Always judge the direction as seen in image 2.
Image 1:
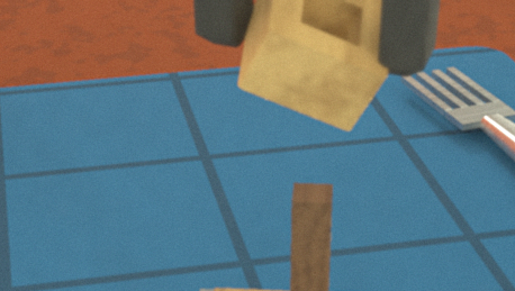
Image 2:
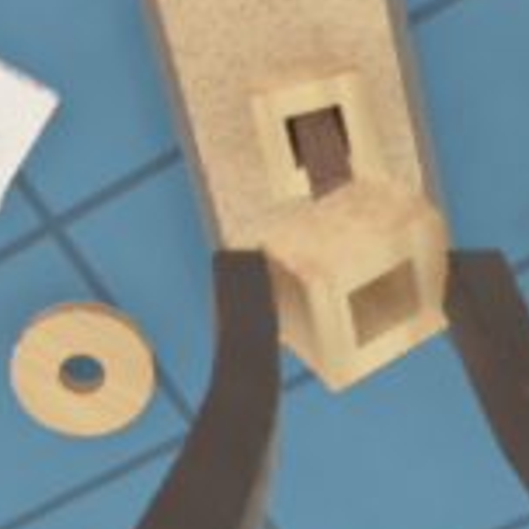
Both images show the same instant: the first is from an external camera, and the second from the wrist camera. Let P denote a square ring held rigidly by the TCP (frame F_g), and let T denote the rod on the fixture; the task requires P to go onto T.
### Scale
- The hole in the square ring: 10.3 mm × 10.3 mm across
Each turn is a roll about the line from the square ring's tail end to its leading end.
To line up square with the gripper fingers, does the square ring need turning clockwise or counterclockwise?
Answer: clockwise
